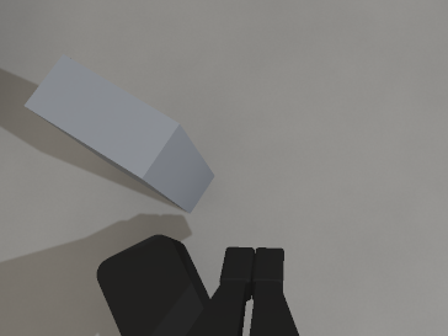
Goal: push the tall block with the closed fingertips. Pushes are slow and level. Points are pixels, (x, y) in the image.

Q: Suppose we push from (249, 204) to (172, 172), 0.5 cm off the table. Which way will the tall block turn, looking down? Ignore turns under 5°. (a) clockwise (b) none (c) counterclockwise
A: b
